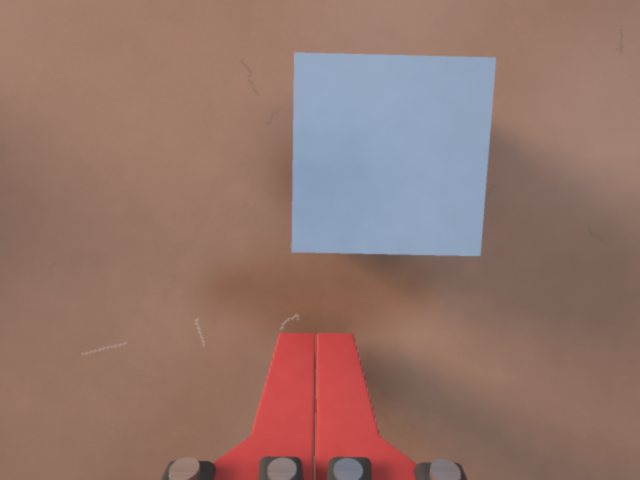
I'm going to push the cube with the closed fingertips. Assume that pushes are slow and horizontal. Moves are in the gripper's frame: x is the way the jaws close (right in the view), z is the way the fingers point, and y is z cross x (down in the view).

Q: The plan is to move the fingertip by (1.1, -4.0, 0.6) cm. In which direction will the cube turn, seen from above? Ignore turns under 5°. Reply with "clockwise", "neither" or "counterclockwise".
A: neither

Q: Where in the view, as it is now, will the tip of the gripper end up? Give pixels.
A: (361, 199)

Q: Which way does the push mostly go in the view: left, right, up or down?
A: up

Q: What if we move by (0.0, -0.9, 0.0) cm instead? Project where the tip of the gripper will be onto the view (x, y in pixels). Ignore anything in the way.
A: (316, 319)
